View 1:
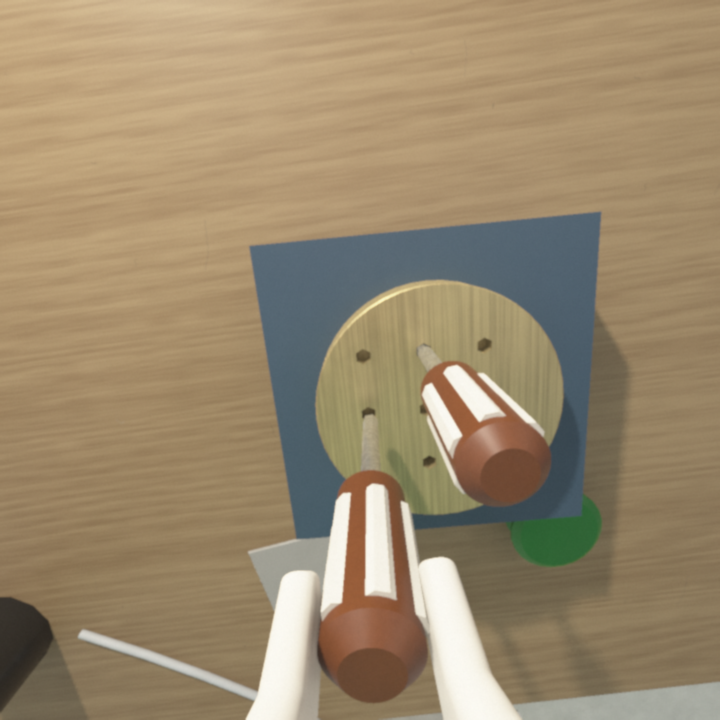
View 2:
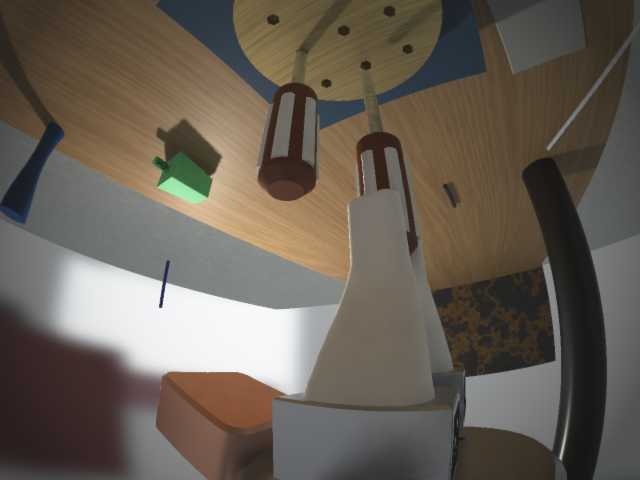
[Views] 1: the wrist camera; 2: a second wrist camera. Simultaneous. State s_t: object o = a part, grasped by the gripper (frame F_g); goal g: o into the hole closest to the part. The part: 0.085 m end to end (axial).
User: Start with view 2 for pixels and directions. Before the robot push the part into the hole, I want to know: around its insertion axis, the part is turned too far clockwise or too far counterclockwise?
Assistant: Too far clockwise
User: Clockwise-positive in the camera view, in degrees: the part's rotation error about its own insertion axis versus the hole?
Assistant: 22.1°
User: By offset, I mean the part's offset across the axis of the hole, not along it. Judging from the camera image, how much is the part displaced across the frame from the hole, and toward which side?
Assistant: 1.3 mm toward the left
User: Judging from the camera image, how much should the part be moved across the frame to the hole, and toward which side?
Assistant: 1.3 mm toward the right
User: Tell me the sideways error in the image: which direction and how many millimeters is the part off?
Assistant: Left, 1.3 mm
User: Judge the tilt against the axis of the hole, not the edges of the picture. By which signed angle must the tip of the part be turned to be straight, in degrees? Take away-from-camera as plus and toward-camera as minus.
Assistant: +2.0°
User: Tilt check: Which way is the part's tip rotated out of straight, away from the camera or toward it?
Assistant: The tip is rotated 2.0° toward the camera.
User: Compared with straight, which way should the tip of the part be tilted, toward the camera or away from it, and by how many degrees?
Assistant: Away from the camera, 2.0°
